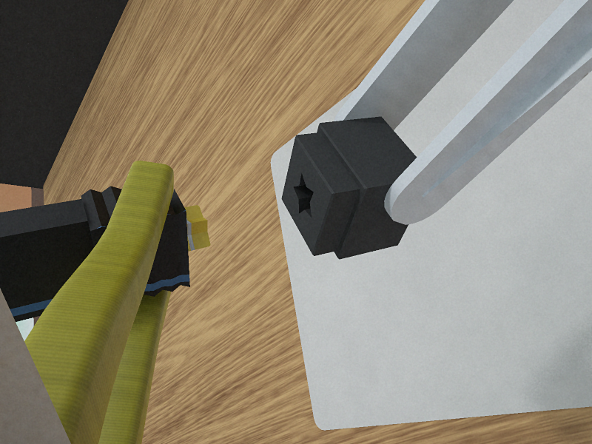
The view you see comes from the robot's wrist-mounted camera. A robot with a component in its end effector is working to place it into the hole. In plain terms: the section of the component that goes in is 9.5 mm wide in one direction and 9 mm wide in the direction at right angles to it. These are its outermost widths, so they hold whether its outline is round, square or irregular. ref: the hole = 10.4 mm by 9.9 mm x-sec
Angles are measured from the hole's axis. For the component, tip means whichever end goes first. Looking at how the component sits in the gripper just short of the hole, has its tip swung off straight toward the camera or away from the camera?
Its tip has swung 1.6° away from the camera.

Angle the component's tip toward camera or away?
toward

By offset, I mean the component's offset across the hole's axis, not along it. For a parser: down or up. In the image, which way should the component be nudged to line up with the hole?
up

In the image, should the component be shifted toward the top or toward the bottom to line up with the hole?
Toward the top

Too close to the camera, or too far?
Too far.
